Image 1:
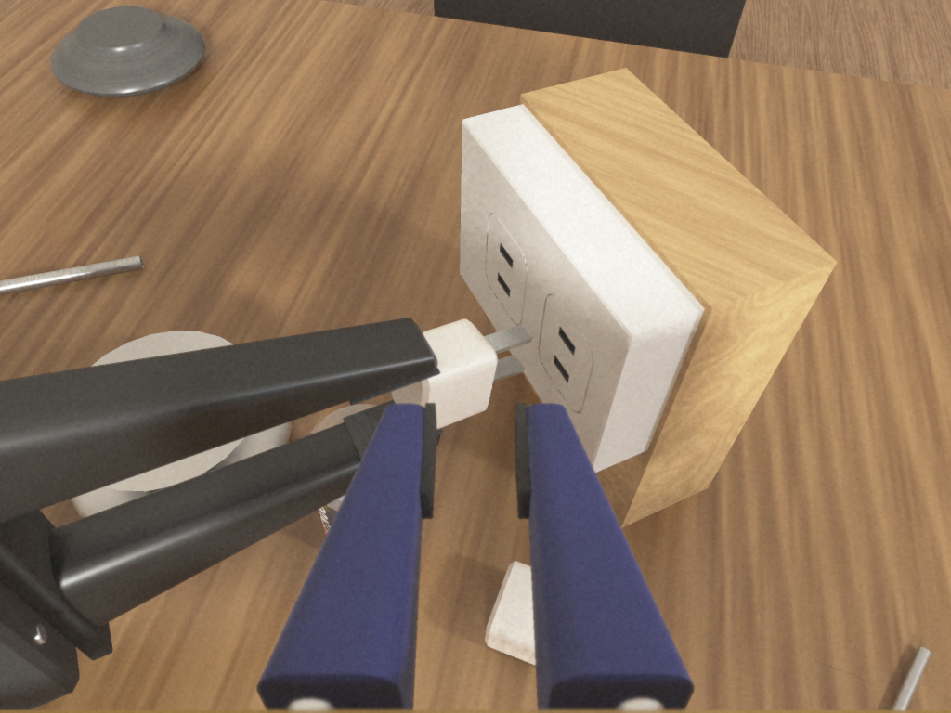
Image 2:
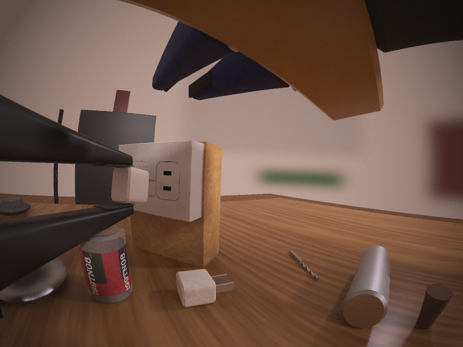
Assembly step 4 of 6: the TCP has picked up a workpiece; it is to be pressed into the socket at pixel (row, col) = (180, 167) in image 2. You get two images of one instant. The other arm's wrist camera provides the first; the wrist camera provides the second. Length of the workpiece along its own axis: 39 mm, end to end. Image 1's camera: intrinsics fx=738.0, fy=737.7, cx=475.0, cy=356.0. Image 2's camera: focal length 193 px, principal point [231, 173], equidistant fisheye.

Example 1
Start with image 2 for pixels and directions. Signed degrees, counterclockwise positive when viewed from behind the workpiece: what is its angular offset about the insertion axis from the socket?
+2
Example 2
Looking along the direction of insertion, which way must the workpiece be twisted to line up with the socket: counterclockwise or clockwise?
clockwise
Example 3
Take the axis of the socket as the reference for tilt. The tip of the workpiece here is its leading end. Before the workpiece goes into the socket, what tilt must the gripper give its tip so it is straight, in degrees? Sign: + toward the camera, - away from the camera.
+6°
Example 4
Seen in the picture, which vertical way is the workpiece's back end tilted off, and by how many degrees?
Up, 7°
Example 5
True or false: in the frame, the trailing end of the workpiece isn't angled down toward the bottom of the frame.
True
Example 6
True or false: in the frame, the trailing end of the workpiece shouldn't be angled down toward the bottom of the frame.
False
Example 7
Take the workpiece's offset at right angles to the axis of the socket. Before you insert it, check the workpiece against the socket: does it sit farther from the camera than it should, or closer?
Farther
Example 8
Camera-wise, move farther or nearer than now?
Nearer
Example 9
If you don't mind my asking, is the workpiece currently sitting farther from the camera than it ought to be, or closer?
farther
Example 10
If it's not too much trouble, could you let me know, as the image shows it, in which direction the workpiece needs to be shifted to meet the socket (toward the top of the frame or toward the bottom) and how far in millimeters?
Toward the top of the frame, 5 mm
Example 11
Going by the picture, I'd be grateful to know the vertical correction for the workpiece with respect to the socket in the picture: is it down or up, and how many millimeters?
Up, 5 mm
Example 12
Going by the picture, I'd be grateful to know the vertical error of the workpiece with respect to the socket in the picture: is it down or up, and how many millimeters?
Down, 5 mm
